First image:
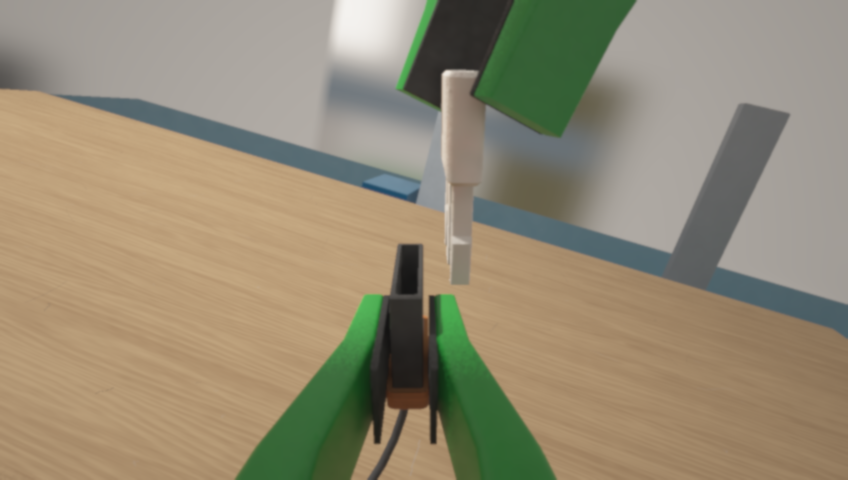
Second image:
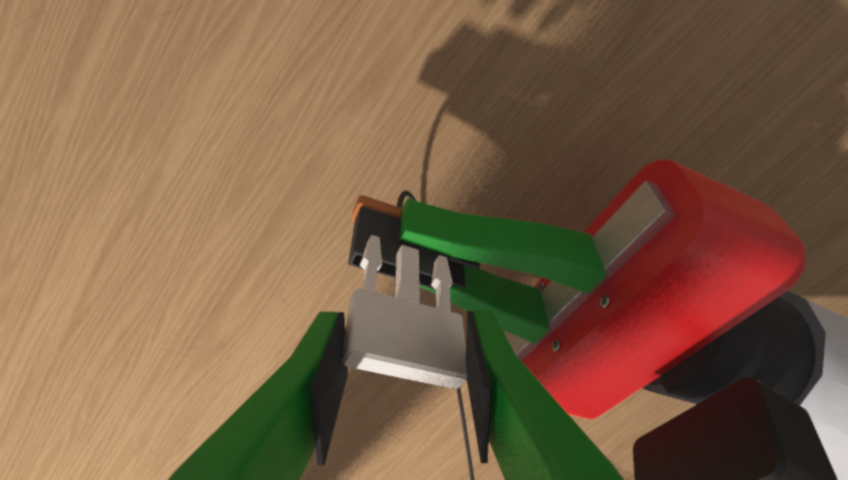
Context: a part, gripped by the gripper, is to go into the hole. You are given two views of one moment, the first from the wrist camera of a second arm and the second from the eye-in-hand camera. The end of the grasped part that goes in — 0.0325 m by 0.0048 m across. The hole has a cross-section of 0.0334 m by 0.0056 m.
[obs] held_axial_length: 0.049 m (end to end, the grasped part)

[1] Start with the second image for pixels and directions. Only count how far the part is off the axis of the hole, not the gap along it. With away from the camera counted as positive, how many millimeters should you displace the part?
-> 12.4 mm
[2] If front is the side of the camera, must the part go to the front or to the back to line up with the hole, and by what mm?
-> To the back, 12.4 mm.
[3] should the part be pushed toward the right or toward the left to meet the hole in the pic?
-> toward the left
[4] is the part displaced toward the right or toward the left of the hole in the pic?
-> toward the right
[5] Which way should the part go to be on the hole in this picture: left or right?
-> left
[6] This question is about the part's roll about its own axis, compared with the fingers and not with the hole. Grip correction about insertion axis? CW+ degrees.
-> -24°
